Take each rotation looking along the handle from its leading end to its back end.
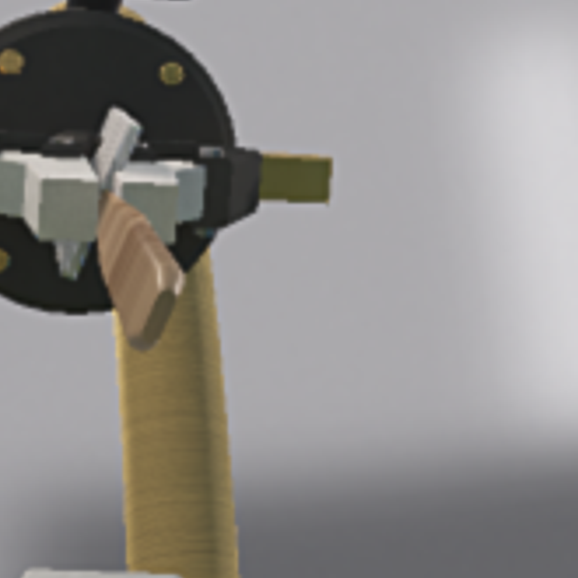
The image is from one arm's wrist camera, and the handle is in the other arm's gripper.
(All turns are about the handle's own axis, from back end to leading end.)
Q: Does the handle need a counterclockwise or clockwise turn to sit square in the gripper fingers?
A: Counterclockwise

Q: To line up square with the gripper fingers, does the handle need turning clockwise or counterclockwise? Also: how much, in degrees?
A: 19 degrees counterclockwise
